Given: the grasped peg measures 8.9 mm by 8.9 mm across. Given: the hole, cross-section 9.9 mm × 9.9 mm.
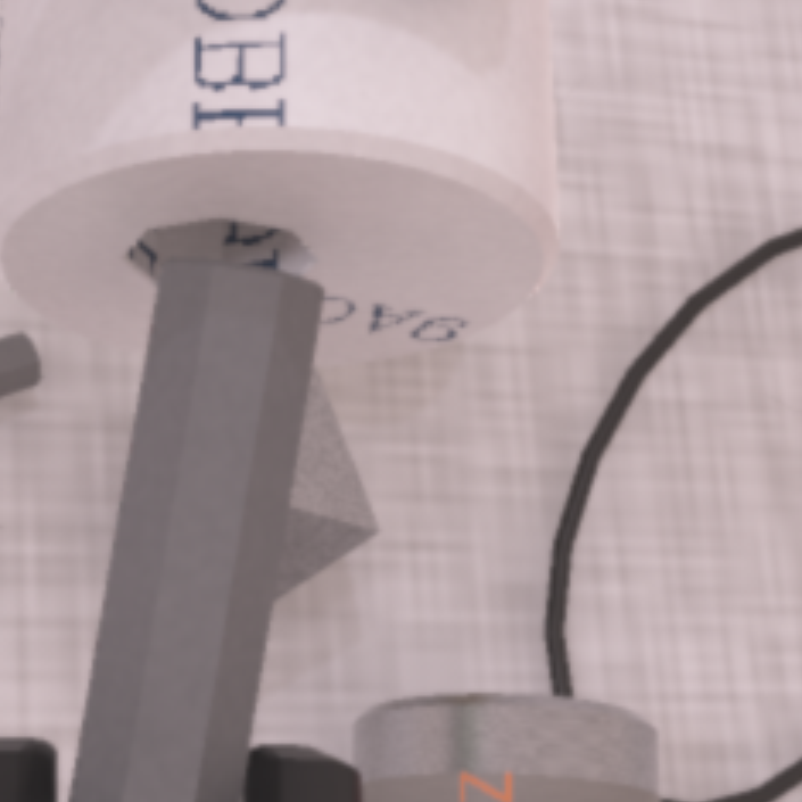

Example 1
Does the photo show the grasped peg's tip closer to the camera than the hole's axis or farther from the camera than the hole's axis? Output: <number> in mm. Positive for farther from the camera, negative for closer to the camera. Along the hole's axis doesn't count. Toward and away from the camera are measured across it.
-2.7
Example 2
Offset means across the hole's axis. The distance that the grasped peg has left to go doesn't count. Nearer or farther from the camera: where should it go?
farther
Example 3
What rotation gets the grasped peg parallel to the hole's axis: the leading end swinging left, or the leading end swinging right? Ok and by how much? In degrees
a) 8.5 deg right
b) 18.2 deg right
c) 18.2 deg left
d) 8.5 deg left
d
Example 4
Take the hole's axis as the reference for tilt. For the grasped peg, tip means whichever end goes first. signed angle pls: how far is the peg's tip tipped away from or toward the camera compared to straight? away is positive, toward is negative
-16.1°
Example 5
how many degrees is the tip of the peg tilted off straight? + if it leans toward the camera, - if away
+16.1°
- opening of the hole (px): [220, 259]
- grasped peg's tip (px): [242, 273]
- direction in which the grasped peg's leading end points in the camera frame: [0.17, -0.98, 0.09]
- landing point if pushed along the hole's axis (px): [243, 239]
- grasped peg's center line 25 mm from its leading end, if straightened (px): [235, 725]
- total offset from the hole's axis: 3.0 mm
